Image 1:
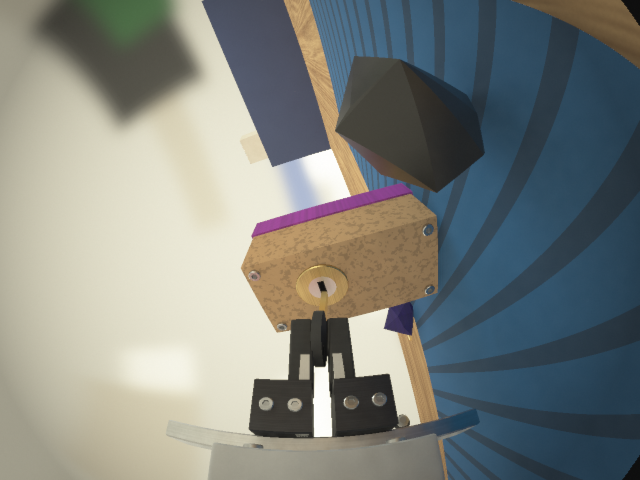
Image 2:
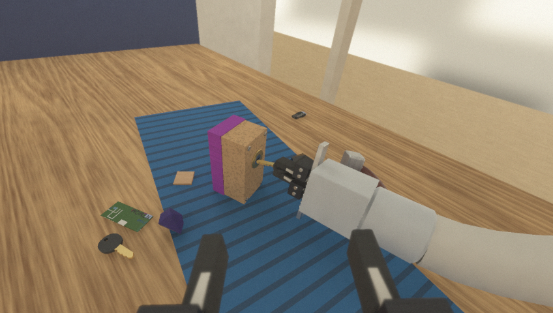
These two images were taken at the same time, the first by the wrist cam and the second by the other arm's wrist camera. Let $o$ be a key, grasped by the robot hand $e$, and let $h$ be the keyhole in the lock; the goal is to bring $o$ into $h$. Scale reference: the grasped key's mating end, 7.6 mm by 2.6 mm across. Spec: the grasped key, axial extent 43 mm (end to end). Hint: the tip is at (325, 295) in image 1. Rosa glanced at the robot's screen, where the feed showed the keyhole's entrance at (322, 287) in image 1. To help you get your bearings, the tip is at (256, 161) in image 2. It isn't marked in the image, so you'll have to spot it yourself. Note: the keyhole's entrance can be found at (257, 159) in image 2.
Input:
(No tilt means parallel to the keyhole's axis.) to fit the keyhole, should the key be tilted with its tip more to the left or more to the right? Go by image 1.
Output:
left

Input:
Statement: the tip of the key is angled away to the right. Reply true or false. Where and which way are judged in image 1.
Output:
true

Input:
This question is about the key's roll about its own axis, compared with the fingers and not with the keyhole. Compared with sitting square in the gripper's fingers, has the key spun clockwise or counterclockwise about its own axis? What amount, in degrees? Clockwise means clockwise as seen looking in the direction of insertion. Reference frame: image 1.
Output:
5° counterclockwise

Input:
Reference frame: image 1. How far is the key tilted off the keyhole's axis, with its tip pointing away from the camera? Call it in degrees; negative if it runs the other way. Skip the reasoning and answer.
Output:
10

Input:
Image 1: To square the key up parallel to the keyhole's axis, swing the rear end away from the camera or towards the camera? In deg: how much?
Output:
10° away

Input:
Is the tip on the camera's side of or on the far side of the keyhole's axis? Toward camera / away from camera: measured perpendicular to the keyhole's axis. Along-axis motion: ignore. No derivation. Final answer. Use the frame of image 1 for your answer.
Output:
far side

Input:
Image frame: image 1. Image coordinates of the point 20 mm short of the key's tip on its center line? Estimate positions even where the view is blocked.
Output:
(322, 319)

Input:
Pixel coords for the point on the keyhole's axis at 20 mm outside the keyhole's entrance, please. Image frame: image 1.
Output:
(324, 316)

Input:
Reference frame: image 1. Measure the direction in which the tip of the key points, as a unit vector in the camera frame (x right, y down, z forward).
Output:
[0.12, -0.33, 0.94]

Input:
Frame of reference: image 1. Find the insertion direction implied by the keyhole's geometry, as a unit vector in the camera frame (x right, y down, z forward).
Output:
[0.00, -0.47, 0.88]

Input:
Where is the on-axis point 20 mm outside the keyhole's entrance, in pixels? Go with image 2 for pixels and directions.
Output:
(271, 165)

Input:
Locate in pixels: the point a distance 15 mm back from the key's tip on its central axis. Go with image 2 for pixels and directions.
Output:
(268, 163)

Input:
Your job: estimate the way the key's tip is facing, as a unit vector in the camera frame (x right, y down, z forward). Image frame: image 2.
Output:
[-0.96, -0.20, 0.21]

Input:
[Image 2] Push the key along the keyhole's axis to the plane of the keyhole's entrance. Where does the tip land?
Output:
(256, 161)

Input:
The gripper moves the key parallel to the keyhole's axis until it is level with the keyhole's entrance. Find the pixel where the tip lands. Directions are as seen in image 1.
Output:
(325, 293)
